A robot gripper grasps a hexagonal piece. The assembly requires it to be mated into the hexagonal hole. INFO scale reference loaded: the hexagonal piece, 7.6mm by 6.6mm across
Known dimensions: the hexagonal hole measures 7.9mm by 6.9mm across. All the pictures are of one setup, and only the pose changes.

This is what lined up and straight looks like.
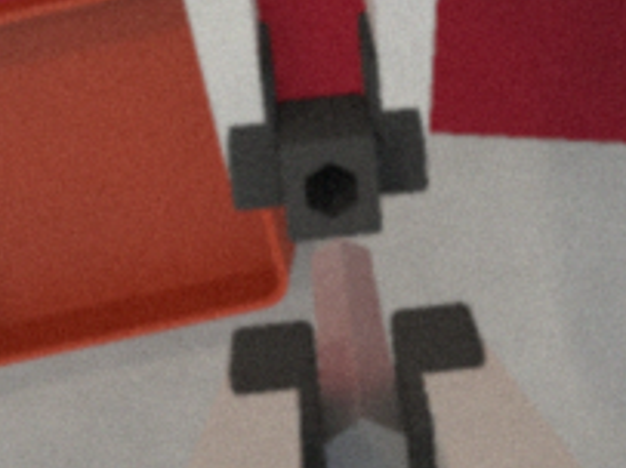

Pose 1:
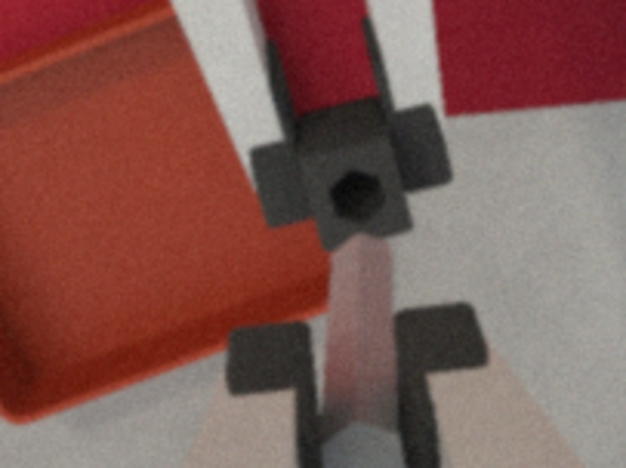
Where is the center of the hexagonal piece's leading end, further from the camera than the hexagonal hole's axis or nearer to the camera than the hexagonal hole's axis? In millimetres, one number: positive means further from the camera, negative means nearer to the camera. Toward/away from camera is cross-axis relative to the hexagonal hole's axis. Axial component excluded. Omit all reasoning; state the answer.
-2.2
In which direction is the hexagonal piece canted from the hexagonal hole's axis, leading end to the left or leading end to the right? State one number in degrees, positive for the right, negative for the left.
+4
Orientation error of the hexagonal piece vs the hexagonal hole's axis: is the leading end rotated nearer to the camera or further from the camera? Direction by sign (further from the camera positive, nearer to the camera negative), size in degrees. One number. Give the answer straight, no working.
0
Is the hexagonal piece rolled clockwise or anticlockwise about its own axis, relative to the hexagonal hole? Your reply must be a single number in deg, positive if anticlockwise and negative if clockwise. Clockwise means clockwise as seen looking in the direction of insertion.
-3
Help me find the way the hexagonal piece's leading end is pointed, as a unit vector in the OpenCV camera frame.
[-0.03, -0.25, 0.97]
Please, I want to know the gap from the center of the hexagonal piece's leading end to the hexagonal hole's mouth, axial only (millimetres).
29.2 mm

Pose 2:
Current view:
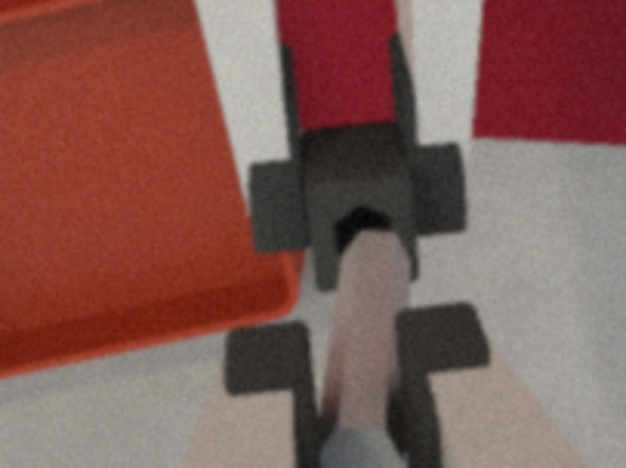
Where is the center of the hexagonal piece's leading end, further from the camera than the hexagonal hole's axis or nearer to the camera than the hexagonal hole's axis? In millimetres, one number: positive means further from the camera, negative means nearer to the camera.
-0.9
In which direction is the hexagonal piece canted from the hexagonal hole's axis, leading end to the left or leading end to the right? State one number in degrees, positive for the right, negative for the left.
+6
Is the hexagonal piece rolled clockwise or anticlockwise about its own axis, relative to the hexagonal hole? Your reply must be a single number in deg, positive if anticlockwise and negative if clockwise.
+22
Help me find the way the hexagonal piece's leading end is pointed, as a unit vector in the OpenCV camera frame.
[0.01, -0.27, 0.96]
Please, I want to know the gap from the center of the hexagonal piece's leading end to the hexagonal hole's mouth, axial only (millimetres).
9.7 mm
